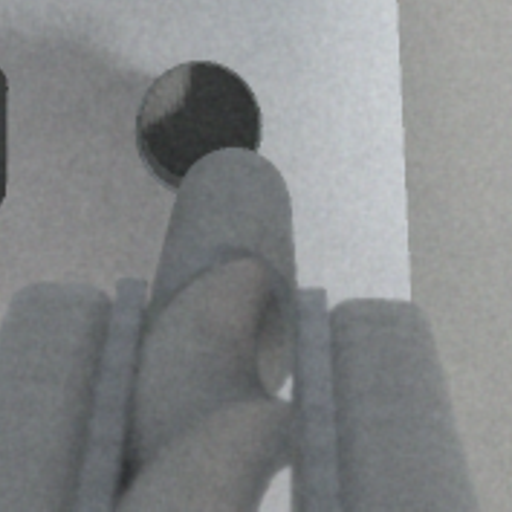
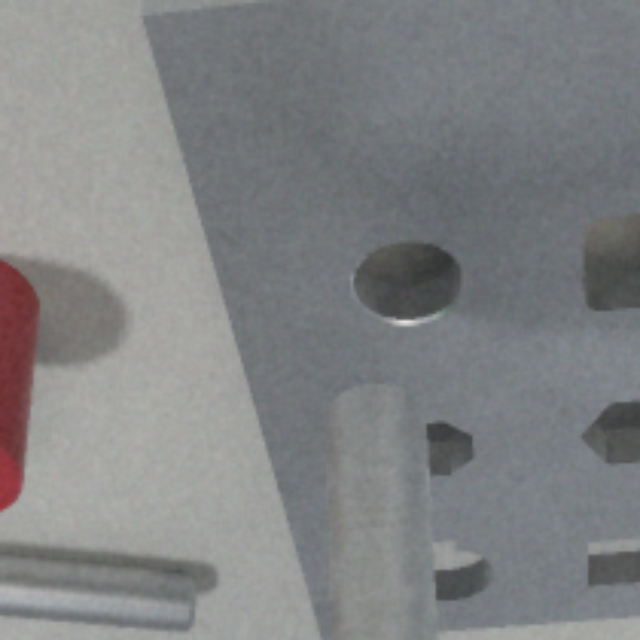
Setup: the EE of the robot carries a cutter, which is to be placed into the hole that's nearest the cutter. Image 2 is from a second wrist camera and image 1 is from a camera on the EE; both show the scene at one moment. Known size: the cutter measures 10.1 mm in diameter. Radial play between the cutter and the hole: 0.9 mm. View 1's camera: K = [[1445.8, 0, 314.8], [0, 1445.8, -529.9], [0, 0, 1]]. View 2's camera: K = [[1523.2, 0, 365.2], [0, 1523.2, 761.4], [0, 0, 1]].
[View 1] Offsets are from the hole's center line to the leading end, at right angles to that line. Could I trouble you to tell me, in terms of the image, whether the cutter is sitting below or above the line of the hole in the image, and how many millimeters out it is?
Below, 3.0 mm
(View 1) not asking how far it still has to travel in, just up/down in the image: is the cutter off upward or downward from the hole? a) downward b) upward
a
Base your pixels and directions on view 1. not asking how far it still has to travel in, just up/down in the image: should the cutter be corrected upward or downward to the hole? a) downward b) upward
b
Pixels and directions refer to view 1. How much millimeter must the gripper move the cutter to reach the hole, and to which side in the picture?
3.6 mm to the left
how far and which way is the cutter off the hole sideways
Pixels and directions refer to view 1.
3.6 mm right
